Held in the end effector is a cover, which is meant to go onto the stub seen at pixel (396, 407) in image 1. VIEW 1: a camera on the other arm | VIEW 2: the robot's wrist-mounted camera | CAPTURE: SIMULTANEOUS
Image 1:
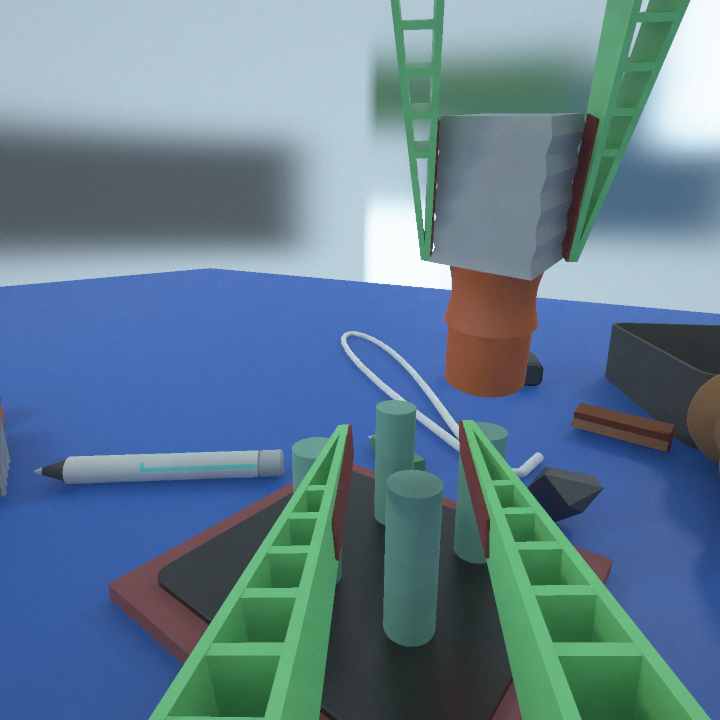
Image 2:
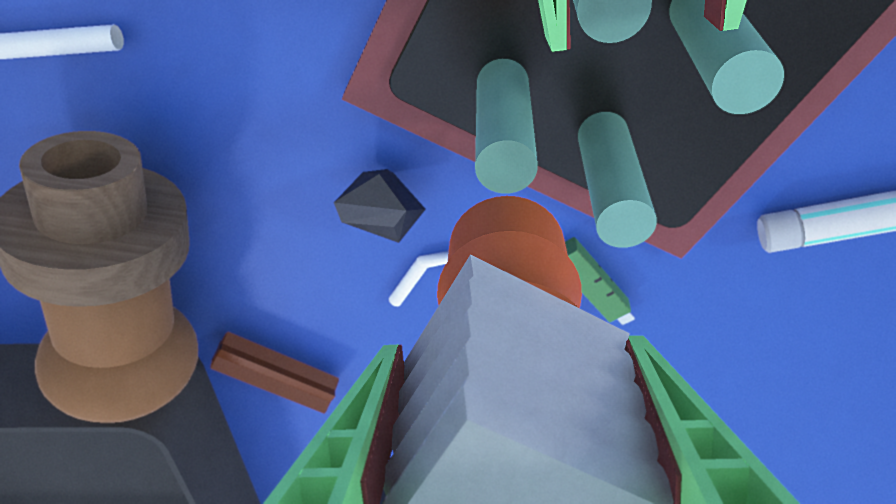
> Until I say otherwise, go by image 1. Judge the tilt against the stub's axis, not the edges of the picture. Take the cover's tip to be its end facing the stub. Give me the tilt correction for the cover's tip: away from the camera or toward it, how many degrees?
Toward the camera, 12°
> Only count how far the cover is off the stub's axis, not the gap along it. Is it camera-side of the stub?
Yes.
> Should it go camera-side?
No.
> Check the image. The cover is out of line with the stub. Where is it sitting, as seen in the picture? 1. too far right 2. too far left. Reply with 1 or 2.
1
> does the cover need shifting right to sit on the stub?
no
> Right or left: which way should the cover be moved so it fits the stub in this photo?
left
